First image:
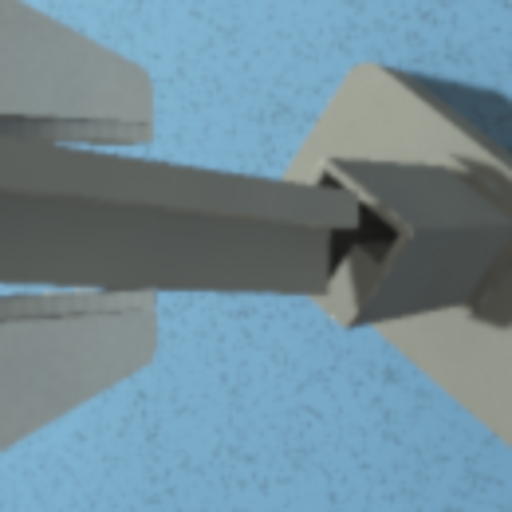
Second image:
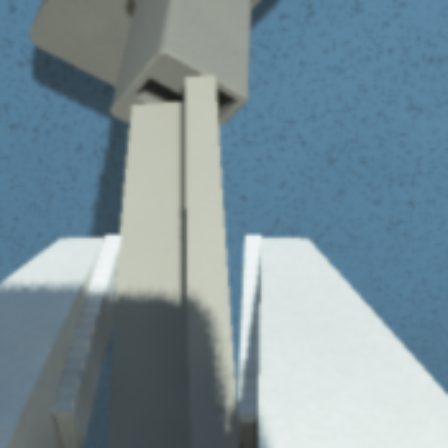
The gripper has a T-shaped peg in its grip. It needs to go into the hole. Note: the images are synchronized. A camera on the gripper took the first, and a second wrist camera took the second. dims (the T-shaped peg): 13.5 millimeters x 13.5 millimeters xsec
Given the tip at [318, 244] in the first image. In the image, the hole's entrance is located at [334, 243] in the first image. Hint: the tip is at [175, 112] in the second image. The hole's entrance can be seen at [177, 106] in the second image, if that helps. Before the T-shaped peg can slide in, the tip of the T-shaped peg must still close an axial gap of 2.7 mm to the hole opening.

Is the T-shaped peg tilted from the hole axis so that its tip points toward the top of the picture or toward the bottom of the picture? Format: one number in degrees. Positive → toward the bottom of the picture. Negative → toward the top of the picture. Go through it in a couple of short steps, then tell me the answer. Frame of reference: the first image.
Tip at [318, 244]
30 mm back along its center line: [155, 229]
If it were straight, that would be at [181, 253]
The difference has a component of 25.4 px toward the top of the picture
At about 9.03 px/mm, that's 25.4 / 9.03 = 2.8 mm
Its rear end leans asin(2.8 / 30) = 5° that way, so its tip points toward the bottom of the picture
=> 5

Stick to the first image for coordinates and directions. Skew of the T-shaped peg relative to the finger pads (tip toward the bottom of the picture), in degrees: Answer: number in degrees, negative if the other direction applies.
5

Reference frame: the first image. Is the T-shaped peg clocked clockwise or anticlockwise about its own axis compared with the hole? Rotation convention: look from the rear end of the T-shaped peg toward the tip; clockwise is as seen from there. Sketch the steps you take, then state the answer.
Across its tip, its midline runs from [316, 295] to [319, 193]
Matched to the hole, that would run from [293, 284] to [344, 203]
So it's rolled about 38° anticlockwise
=> anticlockwise

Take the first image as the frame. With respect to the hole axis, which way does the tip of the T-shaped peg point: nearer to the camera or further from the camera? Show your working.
Tip at [318, 244]
30 mm back along its center line: [155, 229]
If it were straight, that would be at [181, 253]
The difference has a component of 26.8 px further from the camera
At about 6.99 px/mm, that's 26.8 / 6.99 = 3.8 mm
Its rear end leans asin(3.8 / 30) = 7° that way, so its tip points nearer to the camera
=> nearer

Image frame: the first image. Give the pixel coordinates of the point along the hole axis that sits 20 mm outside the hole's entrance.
[252, 248]

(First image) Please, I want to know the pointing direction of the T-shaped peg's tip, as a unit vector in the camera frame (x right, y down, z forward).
[0.46, 0.08, 0.89]

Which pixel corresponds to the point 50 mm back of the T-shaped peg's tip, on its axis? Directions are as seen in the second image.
[173, 361]

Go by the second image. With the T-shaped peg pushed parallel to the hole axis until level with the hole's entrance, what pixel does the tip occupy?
[176, 101]

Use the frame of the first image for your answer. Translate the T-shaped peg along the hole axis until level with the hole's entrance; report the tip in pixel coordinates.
[328, 243]
